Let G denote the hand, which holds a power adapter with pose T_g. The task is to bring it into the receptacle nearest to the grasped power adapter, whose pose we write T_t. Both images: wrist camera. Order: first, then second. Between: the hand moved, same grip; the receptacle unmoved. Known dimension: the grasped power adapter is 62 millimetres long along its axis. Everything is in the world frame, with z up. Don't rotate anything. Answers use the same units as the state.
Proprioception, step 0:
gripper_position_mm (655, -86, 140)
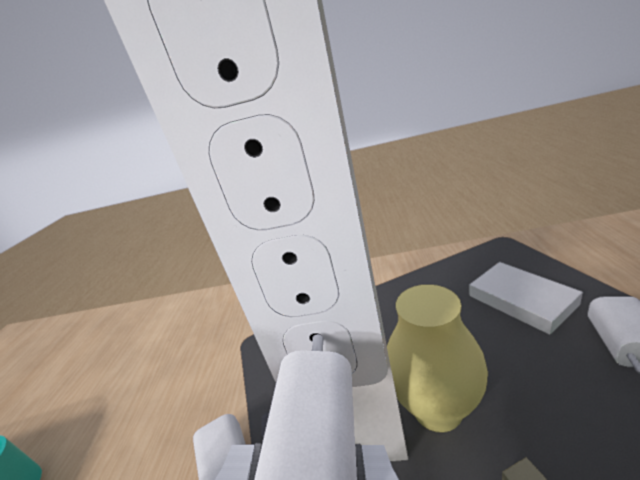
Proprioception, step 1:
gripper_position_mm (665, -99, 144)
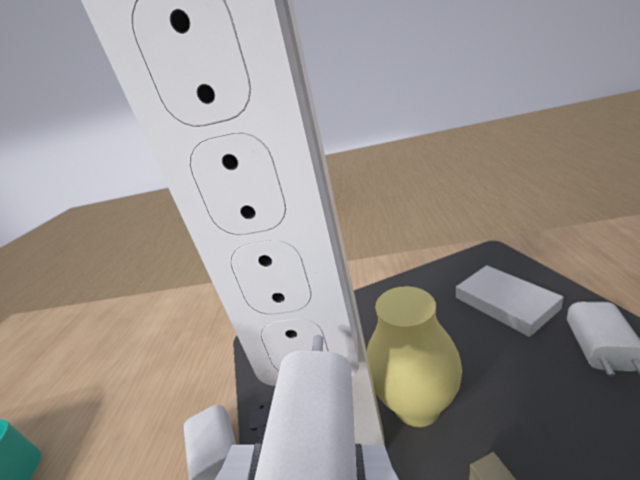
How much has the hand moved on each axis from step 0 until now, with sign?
(10, -13, 4)
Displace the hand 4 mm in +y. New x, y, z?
(665, -95, 144)
